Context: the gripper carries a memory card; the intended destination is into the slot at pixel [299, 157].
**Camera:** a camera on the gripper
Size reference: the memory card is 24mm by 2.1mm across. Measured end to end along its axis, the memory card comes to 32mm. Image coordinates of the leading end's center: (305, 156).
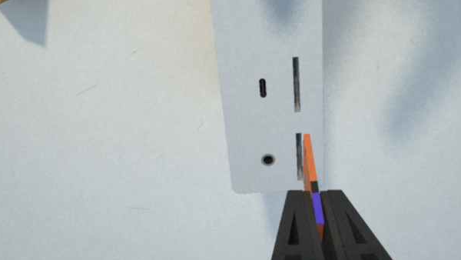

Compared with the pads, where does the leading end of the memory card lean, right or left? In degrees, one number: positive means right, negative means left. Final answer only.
-0.8

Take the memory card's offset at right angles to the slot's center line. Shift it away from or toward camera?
Away

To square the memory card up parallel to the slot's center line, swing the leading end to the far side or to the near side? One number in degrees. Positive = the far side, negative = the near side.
20.0

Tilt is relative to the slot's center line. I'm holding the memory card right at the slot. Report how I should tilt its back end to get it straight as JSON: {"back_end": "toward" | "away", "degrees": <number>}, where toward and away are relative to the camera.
{"back_end": "toward", "degrees": 20.0}

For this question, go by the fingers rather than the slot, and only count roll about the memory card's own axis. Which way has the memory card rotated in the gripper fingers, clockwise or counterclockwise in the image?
Counterclockwise

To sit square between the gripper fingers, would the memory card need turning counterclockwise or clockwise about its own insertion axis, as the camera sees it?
Clockwise

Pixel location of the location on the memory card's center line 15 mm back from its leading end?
(311, 193)

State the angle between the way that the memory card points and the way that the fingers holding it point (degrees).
19.9

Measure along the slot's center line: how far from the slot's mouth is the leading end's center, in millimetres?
30.3 mm

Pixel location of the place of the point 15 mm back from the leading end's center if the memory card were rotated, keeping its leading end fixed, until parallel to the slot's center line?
(311, 181)

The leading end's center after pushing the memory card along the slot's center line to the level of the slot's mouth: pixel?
(297, 119)

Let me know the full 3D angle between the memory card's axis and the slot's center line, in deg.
20.3

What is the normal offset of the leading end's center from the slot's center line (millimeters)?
18.8
